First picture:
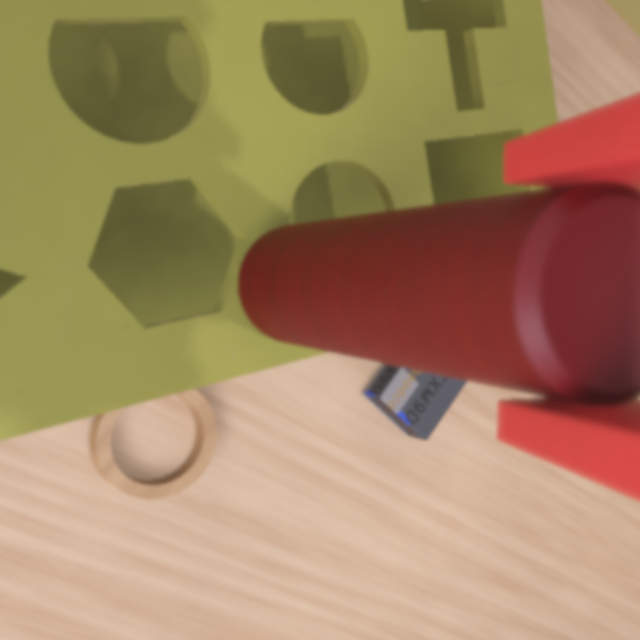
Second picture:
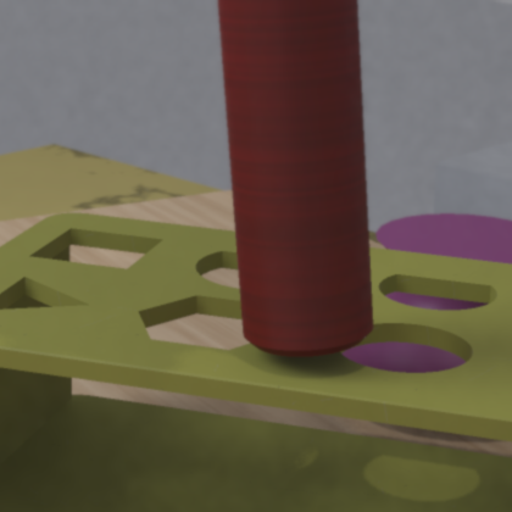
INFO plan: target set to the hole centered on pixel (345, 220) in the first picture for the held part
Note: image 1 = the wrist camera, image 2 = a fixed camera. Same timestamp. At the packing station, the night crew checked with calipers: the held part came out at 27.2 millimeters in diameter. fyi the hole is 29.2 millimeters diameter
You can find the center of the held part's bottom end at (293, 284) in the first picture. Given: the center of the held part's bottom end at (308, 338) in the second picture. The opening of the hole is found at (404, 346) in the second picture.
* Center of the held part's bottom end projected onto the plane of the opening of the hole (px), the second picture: (308, 355)
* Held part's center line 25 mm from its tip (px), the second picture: (301, 221)
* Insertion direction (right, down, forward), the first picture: [-0.59, -0.02, 0.81]
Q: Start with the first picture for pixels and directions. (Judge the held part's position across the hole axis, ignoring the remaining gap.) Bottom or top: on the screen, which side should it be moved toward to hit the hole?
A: top
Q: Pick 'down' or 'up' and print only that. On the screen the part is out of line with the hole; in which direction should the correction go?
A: up
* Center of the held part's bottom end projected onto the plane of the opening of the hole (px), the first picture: (286, 284)
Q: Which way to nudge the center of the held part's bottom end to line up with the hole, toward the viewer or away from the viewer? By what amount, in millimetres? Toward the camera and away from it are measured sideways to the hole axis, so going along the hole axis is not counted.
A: Away, 16 mm
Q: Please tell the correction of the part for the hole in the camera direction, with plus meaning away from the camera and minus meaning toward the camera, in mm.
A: +16 mm
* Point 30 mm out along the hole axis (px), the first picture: (412, 214)
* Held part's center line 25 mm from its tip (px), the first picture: (334, 285)
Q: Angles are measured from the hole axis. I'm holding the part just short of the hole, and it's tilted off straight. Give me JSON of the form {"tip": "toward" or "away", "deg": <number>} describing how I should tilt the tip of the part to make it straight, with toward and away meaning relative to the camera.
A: {"tip": "toward", "deg": 6}
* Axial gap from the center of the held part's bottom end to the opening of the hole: 4 mm
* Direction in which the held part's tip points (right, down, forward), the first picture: [-0.50, -0.03, 0.87]
